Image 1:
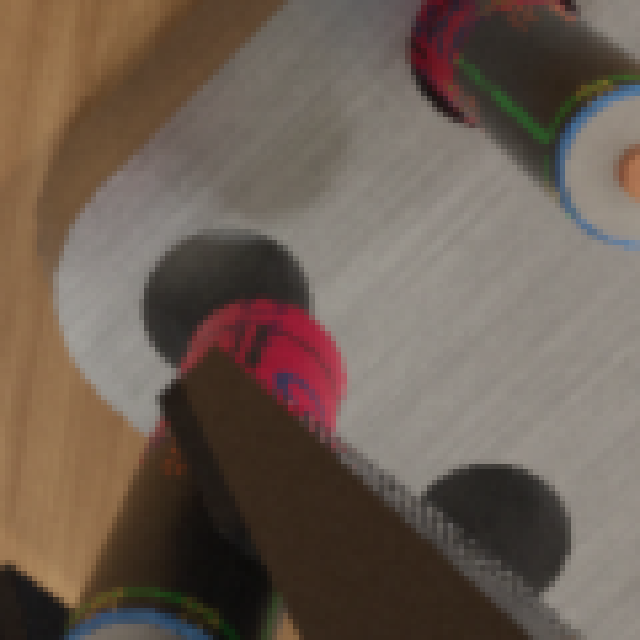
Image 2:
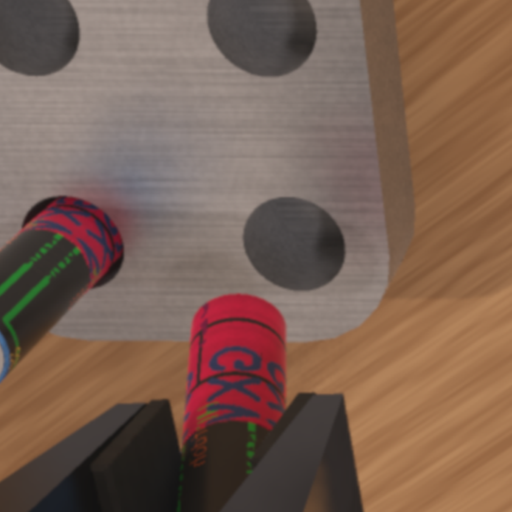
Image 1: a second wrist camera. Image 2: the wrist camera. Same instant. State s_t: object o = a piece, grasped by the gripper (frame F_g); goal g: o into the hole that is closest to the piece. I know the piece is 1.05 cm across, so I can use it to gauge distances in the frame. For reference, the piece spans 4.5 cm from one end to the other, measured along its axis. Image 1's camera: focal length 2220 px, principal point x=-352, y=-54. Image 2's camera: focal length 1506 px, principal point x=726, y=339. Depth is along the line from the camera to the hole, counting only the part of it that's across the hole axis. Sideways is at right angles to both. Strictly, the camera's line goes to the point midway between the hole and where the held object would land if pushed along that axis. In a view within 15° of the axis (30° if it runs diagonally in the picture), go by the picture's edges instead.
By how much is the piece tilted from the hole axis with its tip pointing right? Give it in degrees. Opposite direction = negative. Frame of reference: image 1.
+17
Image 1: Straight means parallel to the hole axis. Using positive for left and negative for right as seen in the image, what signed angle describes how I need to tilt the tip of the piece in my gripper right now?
17°
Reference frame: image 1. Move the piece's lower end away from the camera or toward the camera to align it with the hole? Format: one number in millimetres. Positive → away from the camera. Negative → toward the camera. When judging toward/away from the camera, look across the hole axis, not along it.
+2.7
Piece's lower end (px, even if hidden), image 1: x=266, y=369
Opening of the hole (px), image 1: x=226, y=307
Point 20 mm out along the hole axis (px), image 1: x=280, y=414
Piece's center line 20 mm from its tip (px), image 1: x=221, y=498
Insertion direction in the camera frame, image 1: [0.07, -0.21, 0.98]
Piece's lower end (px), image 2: x=239, y=327
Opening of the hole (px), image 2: x=294, y=244
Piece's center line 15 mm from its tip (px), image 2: x=235, y=413
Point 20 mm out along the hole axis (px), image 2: x=245, y=314
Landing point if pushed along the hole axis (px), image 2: x=285, y=261
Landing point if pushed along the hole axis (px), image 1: x=217, y=274
